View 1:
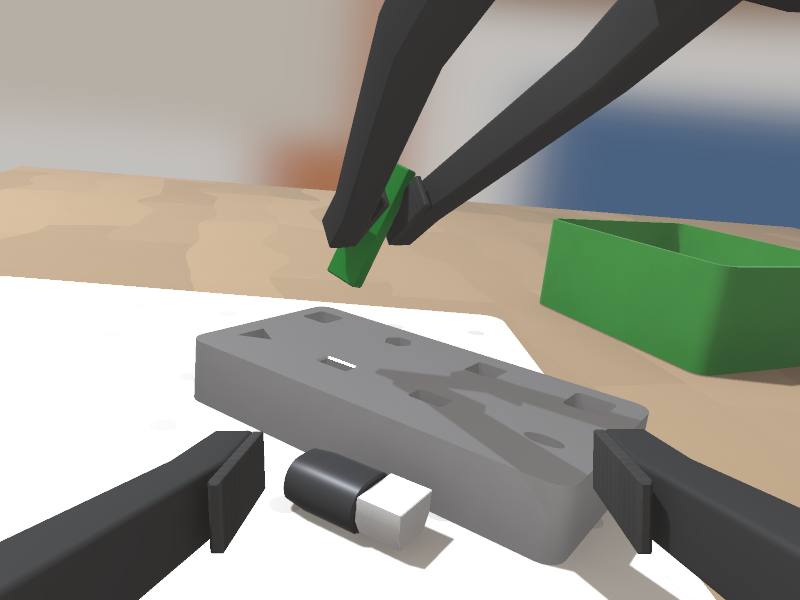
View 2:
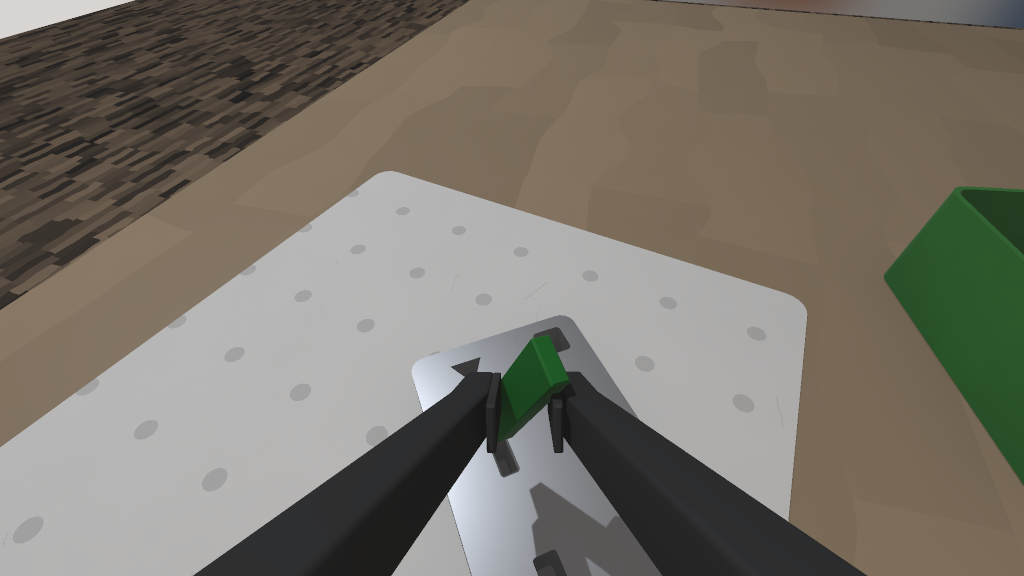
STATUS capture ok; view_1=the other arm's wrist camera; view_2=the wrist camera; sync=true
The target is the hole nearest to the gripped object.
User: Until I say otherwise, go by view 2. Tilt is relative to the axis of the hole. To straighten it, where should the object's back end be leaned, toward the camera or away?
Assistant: It should be leaned away from the camera.
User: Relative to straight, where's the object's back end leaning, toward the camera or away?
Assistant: It's leaning toward the camera.
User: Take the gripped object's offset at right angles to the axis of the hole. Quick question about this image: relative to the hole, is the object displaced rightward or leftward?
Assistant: It's displaced leftward.
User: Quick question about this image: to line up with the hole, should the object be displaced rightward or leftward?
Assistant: It should be displaced rightward.
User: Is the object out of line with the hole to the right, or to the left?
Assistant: left
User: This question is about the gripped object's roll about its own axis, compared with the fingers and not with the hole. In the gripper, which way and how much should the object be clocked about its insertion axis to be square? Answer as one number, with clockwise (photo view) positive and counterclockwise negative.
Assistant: 22.3°
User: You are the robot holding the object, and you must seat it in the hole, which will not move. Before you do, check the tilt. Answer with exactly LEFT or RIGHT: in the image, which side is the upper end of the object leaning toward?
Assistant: RIGHT
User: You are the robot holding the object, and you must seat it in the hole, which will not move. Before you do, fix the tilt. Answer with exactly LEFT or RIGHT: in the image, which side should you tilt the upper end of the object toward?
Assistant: LEFT
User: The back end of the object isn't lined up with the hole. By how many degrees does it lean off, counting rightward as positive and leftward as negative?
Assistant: +17.8°
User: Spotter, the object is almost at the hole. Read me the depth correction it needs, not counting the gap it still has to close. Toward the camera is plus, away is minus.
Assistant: -3 mm
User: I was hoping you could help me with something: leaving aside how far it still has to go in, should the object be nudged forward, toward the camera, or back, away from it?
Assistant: back
